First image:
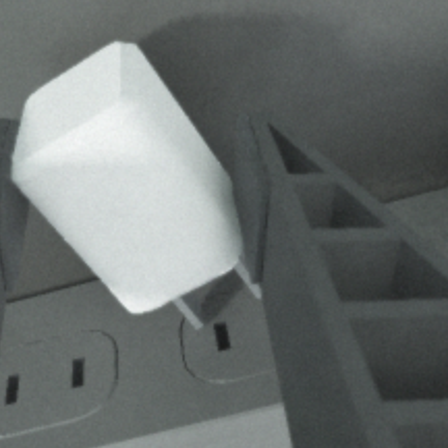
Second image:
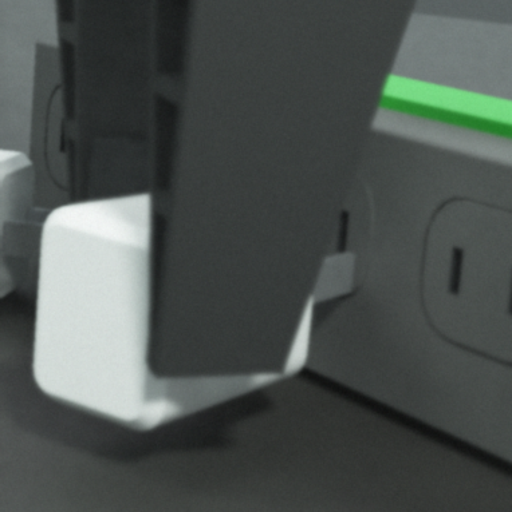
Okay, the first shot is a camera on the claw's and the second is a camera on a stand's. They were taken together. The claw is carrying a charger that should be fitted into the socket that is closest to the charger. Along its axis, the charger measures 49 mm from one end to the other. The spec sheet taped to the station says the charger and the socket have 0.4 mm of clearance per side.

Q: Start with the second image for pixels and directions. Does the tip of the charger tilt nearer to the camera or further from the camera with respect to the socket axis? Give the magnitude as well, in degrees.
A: Further, 16°

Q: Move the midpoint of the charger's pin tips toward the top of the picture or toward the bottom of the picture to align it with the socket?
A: Up

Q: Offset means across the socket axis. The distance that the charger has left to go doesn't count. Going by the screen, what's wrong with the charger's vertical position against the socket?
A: It's low

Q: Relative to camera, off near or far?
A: Near

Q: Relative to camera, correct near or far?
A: Far

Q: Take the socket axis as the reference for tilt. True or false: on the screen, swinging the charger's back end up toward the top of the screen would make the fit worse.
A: False

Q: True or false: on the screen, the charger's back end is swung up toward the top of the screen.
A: False
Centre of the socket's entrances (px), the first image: x=256, y=327
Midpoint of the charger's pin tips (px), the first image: x=229, y=302
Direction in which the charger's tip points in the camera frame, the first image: [0.54, 0.69, 0.47]
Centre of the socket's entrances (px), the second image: x=318, y=223
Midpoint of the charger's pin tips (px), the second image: x=318, y=263
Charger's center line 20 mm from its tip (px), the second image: x=238, y=283
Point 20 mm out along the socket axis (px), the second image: x=213, y=230
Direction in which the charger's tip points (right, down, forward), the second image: [0.42, -0.12, 0.90]
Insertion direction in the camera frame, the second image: [0.66, -0.04, 0.75]
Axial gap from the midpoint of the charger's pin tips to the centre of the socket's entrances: 2.1 mm
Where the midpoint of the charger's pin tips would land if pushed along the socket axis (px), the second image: x=328, y=262
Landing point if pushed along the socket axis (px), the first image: x=232, y=310
